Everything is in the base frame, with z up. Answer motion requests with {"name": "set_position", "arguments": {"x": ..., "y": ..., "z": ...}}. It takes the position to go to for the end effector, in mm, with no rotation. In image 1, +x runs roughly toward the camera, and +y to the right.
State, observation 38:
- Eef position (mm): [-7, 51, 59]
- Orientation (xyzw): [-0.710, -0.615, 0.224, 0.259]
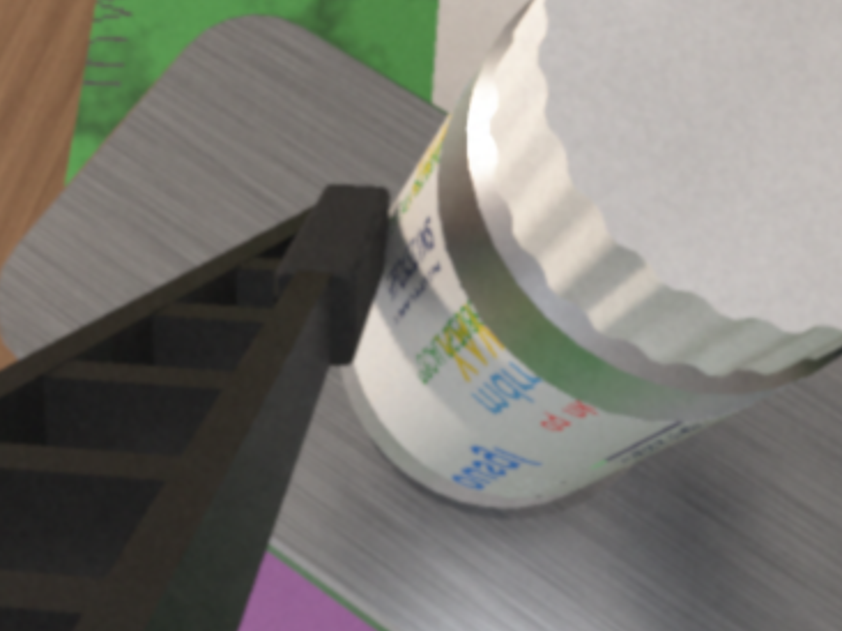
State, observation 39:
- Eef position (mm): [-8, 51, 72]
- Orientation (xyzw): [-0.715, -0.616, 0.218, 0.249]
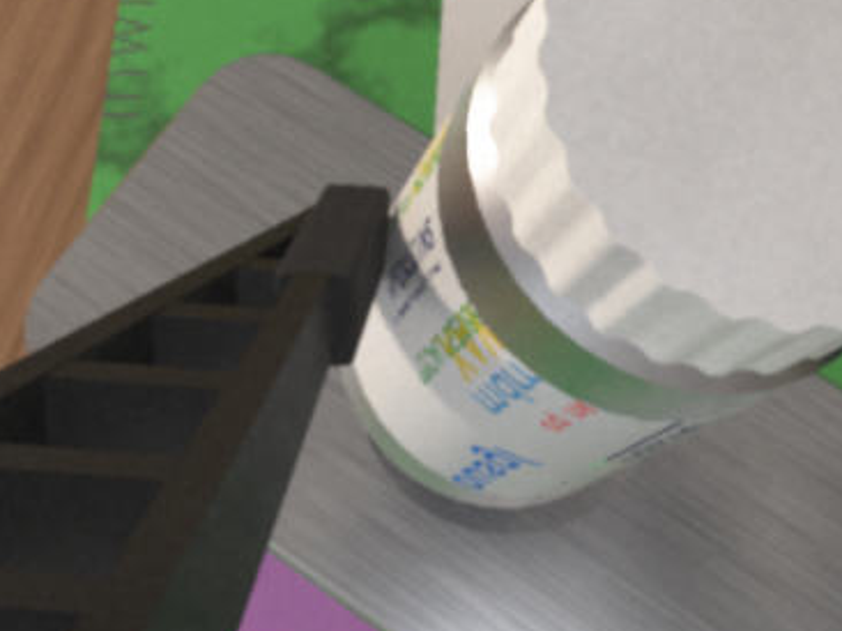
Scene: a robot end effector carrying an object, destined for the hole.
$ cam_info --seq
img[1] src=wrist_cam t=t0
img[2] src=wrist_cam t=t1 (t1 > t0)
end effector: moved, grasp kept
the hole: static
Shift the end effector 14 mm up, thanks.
{"name": "set_position", "arguments": {"x": -8, "y": 51, "z": 86}}

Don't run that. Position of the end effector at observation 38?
[-7, 51, 59]
